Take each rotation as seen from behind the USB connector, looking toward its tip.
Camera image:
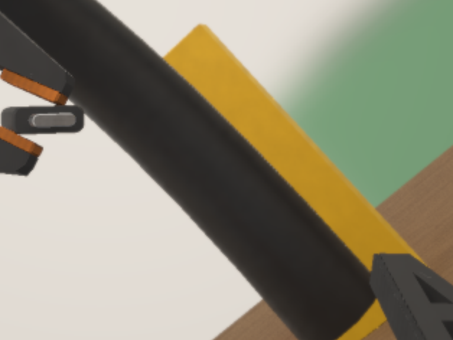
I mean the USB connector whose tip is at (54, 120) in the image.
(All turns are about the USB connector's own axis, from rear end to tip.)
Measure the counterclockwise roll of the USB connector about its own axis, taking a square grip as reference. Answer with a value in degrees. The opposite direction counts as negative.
-28
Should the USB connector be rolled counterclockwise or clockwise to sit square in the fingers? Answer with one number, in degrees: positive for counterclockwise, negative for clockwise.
28
